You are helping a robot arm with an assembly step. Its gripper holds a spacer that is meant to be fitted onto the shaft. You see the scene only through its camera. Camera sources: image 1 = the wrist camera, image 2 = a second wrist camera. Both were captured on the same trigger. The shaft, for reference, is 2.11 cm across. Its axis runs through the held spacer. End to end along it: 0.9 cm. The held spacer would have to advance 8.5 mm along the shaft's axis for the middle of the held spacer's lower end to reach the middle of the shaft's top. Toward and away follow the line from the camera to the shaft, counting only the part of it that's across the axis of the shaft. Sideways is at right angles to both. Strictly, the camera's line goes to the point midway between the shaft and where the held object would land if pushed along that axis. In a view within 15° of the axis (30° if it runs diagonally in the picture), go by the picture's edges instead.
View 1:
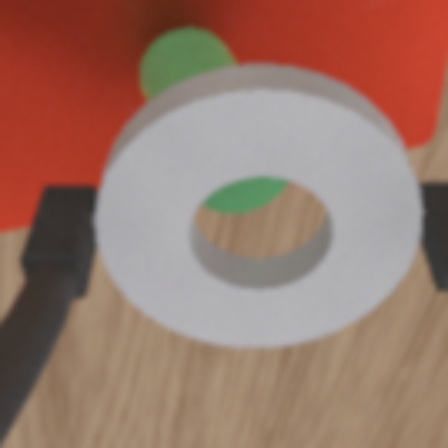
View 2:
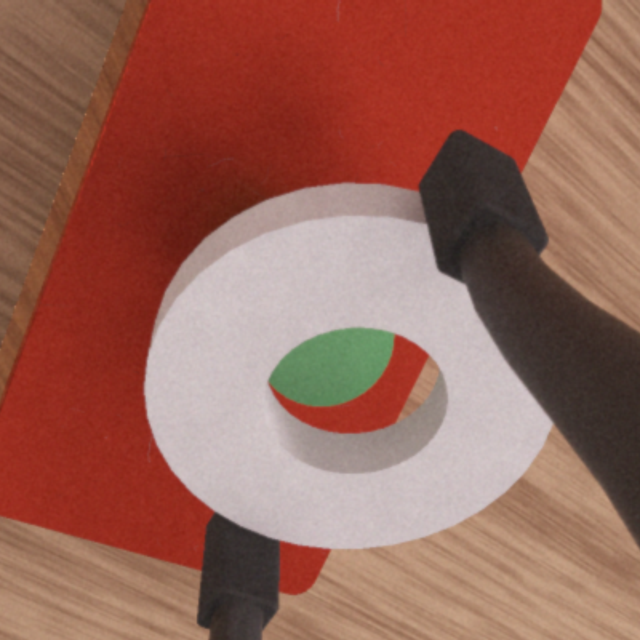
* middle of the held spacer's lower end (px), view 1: (259, 205)
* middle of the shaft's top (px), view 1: (243, 169)
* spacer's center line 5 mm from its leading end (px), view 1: (260, 222)
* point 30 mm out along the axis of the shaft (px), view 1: (304, 270)
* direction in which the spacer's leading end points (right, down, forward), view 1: [-0.07, -0.63, 0.77]
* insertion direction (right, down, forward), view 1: [-0.37, -0.62, 0.69]
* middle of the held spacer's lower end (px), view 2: (353, 366)
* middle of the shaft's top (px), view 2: (326, 341)
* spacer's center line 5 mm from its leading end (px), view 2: (354, 387)
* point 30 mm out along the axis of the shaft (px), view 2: (373, 420)
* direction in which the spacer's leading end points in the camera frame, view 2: [-0.07, -0.63, 0.77]
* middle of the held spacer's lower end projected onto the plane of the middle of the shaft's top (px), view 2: (340, 346)
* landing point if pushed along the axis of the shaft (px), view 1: (244, 180)
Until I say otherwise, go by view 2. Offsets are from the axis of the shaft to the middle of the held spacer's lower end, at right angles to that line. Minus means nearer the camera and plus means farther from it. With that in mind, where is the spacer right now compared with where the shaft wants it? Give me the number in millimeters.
+2.0 mm
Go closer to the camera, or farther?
Closer.
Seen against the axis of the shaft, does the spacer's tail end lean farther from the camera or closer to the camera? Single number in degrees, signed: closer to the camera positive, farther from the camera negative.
-9
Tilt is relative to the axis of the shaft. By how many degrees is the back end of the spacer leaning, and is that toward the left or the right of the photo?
15°, toward the left.
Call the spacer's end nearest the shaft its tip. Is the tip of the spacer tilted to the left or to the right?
The tip is tilted to the right.
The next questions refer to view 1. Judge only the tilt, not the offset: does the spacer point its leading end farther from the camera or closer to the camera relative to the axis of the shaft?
farther
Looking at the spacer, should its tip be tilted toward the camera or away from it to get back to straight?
toward
